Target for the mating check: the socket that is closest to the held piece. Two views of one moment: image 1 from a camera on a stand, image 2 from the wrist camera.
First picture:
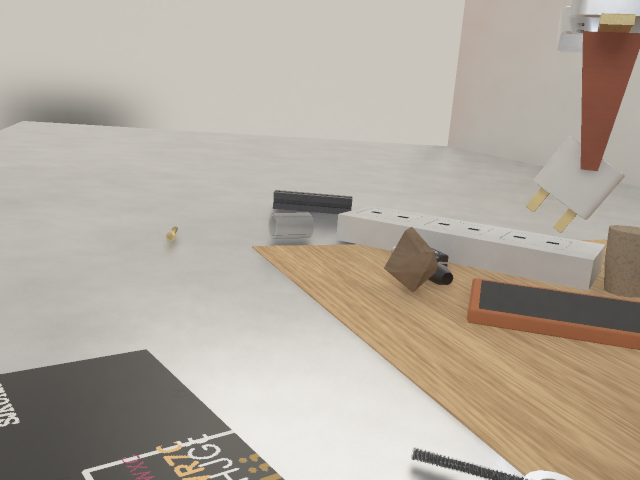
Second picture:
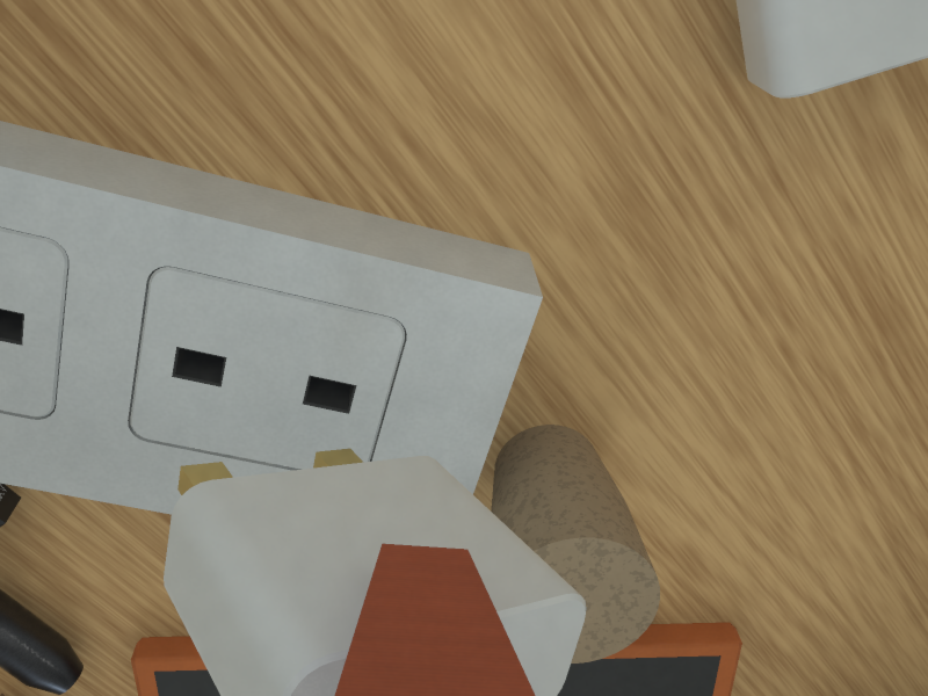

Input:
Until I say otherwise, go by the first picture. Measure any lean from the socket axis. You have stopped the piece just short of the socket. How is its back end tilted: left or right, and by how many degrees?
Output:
Right, 30°

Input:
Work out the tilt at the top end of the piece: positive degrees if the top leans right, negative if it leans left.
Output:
+30°

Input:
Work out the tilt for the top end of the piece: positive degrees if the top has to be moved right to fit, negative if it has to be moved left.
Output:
-30°

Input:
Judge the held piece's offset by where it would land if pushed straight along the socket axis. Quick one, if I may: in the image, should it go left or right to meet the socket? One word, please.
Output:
left

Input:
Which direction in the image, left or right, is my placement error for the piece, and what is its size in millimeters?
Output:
Right, 2.5 mm

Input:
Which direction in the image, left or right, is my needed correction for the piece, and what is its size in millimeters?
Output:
Left, 2.5 mm

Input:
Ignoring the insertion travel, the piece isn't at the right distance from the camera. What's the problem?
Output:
It's too close to the camera.
